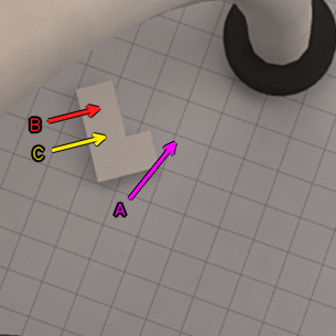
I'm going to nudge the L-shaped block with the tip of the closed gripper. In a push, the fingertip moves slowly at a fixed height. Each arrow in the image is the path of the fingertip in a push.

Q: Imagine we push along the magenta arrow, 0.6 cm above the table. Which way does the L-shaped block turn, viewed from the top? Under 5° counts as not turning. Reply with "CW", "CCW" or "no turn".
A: CCW
